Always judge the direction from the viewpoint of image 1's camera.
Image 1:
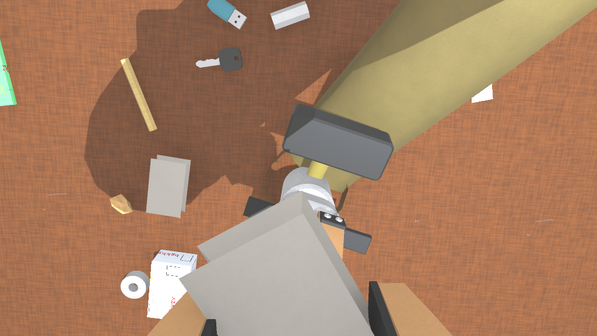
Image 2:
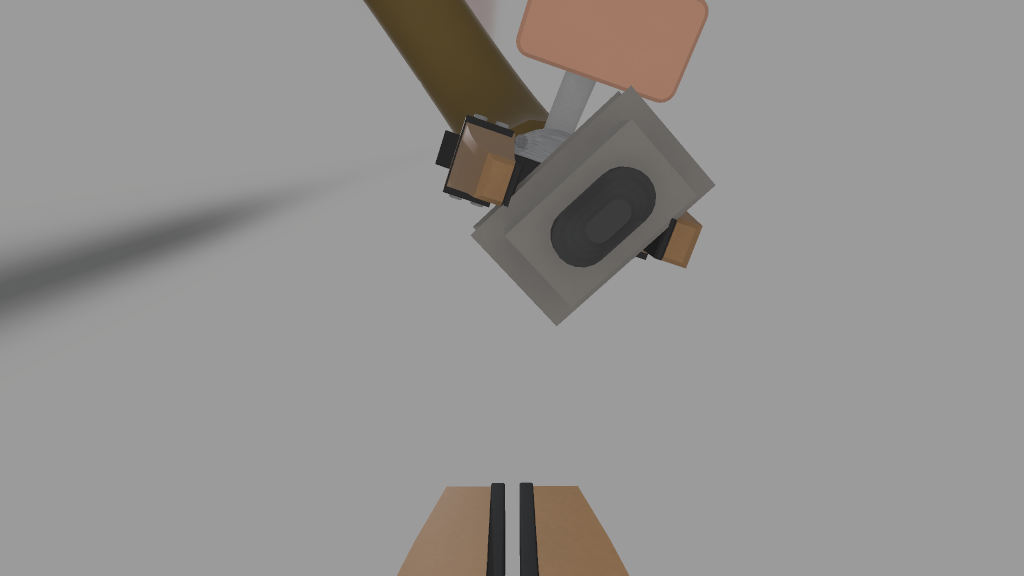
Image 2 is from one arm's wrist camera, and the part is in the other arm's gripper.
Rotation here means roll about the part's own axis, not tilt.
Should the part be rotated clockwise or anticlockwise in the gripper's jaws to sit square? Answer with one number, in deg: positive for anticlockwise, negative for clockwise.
-29

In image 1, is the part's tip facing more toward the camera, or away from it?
away
